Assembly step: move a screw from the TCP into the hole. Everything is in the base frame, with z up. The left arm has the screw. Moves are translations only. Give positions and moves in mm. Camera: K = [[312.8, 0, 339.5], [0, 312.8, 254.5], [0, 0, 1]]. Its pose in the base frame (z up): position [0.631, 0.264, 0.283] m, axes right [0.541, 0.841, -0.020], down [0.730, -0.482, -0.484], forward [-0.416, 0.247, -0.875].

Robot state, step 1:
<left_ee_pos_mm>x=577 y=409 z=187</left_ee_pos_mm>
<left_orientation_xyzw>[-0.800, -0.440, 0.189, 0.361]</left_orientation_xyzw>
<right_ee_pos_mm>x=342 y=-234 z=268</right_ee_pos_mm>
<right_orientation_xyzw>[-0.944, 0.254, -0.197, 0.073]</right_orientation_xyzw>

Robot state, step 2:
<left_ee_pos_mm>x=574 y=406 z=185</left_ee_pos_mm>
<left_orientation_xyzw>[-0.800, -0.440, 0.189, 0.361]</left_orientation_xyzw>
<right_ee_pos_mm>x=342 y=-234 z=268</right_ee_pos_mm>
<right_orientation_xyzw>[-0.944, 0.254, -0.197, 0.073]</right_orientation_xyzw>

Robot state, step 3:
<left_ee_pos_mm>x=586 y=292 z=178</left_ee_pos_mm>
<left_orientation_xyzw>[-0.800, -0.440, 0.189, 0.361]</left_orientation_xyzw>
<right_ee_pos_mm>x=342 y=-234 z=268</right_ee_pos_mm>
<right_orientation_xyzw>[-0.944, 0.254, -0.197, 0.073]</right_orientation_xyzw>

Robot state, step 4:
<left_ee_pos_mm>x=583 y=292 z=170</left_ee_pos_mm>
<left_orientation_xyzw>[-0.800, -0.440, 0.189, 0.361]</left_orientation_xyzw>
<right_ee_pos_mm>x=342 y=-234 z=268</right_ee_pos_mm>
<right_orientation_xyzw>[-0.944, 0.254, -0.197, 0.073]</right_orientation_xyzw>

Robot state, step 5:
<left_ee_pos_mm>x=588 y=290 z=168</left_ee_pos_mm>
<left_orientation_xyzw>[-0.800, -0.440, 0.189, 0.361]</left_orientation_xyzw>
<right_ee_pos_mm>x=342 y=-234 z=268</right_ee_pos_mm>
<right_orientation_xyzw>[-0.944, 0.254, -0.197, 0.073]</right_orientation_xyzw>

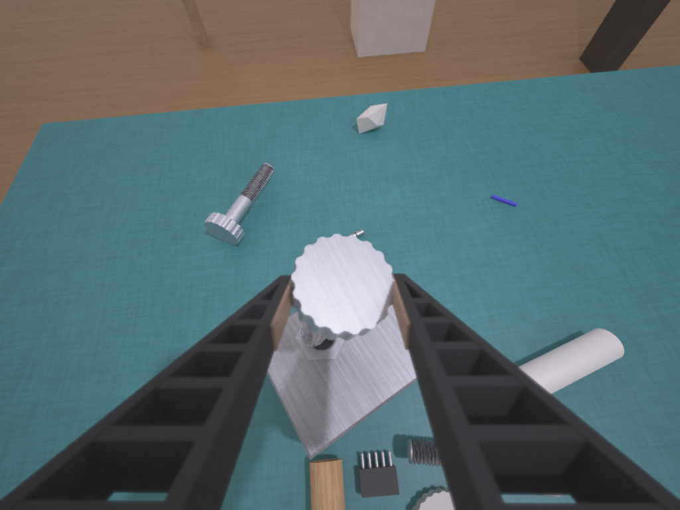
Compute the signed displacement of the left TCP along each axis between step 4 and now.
x=5 y=-2 z=-2

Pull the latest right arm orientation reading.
[-0.944, 0.254, -0.197, 0.073]

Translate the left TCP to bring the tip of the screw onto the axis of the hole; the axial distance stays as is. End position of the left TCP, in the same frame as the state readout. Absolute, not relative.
x=591 y=294 z=168
